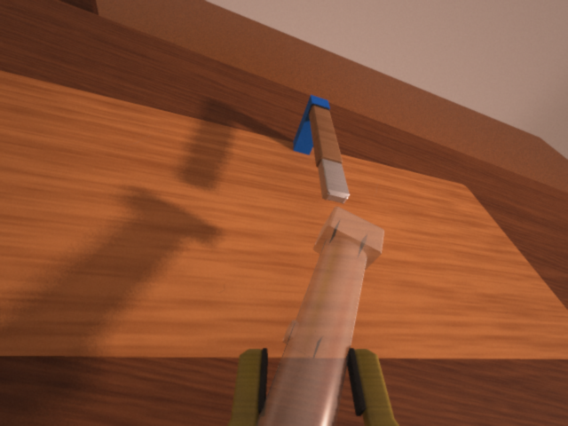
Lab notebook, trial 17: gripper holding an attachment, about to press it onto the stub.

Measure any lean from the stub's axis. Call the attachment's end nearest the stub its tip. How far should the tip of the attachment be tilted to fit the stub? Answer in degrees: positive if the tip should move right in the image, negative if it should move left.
-18°

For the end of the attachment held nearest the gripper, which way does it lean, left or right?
left

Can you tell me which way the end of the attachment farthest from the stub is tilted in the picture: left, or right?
Left

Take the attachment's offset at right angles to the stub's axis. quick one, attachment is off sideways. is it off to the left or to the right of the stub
to the right

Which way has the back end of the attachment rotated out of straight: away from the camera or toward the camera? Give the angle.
Toward the camera, 13°

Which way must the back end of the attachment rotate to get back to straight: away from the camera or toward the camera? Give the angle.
Away from the camera, 13°

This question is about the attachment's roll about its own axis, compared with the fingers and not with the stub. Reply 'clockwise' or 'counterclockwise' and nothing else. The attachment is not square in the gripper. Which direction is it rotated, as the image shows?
clockwise
